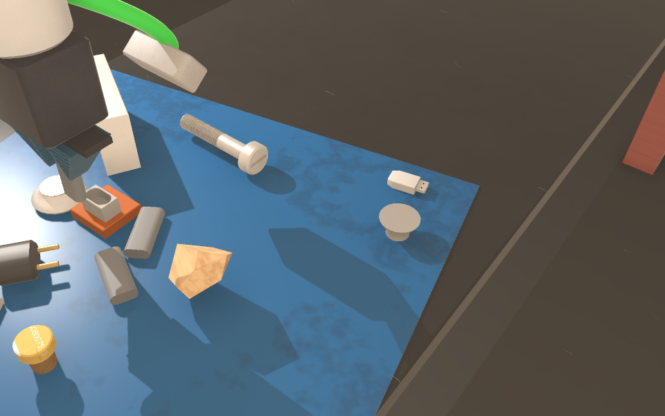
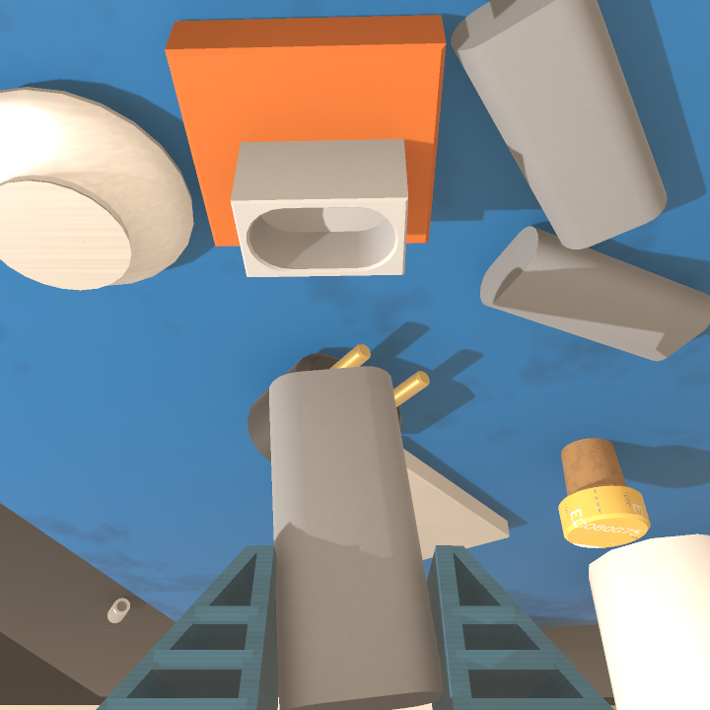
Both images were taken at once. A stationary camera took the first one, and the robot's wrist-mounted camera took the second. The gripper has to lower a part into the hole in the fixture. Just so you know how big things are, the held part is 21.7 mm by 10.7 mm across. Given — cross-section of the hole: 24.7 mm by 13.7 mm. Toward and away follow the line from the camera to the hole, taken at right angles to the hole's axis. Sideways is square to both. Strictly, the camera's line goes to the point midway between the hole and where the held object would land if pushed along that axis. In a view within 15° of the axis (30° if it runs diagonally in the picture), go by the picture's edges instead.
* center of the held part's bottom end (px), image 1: [75, 194]
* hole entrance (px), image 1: [98, 196]
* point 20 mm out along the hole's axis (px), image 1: [92, 178]
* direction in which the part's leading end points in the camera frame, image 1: [-0.11, 0.67, 0.74]
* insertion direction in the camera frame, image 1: [-0.03, 0.72, 0.69]
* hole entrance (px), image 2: [322, 241]
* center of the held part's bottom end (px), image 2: [330, 386]
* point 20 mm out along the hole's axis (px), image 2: [318, 332]
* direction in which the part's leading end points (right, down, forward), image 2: [-0.11, -0.79, 0.60]
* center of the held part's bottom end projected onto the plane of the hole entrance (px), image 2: [332, 315]
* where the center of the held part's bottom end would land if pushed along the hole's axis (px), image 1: [80, 208]

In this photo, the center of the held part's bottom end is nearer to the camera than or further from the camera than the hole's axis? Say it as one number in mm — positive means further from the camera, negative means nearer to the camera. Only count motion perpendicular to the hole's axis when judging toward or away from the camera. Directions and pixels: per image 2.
19

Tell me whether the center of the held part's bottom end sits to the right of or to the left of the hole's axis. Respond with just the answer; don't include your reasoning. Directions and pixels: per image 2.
right

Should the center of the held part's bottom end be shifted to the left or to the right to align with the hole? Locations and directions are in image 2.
left

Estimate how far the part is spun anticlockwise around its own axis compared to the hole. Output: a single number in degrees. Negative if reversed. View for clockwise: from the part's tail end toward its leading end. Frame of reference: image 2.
-1

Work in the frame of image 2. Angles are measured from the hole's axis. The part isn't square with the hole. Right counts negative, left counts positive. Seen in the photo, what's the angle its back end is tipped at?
-6°

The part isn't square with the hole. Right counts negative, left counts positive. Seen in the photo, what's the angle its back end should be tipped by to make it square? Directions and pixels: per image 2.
6°
